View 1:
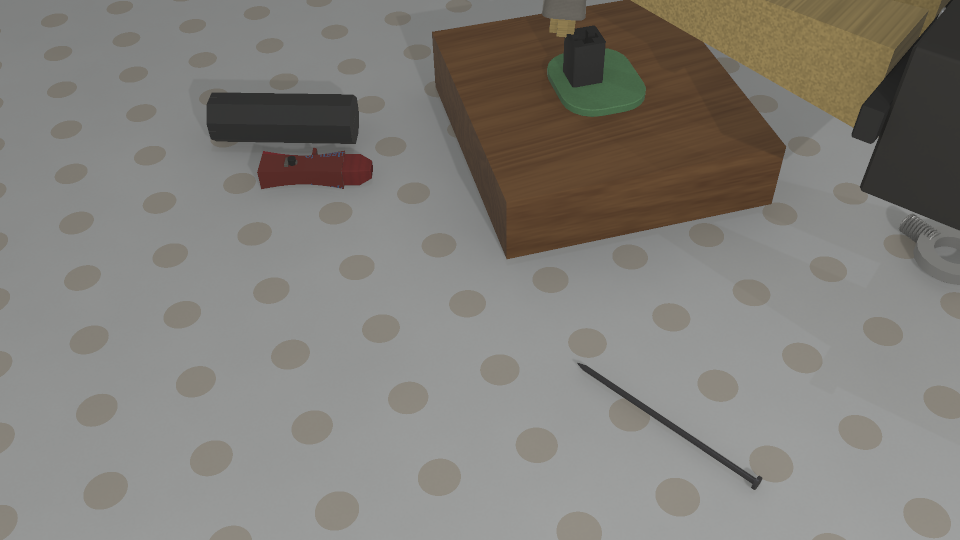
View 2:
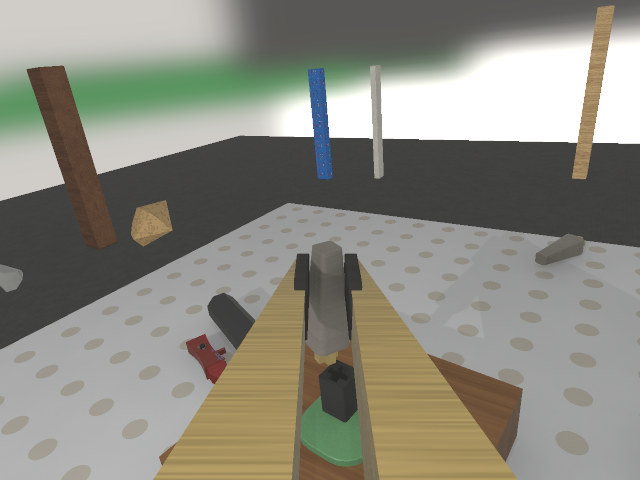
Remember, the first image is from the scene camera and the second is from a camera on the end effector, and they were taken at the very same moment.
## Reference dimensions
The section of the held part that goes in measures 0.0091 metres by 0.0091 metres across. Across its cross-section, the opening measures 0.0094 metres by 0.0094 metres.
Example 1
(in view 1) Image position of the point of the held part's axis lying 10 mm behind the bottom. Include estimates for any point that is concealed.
(564, 6)

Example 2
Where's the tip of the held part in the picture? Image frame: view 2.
(326, 358)

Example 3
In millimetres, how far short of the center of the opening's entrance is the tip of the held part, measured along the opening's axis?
2.2 mm

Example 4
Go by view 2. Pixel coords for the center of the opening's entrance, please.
(339, 373)

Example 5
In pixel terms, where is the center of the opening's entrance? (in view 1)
(585, 36)

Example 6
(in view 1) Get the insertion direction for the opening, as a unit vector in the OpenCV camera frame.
[0.02, 0.70, 0.71]

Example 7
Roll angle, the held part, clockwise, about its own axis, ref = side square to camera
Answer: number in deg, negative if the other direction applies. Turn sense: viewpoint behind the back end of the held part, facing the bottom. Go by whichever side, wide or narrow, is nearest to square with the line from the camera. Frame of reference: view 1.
-2

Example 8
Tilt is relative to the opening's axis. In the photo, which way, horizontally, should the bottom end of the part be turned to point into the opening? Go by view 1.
Right

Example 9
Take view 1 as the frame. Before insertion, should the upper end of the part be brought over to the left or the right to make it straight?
left

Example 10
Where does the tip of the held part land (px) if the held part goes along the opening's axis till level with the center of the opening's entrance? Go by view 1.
(561, 36)

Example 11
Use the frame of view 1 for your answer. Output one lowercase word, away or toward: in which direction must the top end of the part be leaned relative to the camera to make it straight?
toward

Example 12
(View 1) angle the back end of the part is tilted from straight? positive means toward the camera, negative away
-4°

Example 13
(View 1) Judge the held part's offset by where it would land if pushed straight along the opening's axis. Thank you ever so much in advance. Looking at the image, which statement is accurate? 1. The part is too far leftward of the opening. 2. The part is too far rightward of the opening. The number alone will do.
1

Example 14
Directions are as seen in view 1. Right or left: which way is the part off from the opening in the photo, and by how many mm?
Left, 8.7 mm

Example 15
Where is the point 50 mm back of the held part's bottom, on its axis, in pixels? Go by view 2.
(327, 248)

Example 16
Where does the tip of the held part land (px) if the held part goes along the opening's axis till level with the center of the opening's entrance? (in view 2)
(326, 362)

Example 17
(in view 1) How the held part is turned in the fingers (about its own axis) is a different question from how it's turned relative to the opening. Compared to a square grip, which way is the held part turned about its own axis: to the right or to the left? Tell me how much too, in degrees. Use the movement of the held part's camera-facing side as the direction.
Right, 31°

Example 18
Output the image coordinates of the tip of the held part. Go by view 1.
(561, 31)

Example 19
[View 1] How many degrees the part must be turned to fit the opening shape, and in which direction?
20° counterclockwise

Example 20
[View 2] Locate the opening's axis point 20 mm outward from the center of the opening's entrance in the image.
(335, 331)
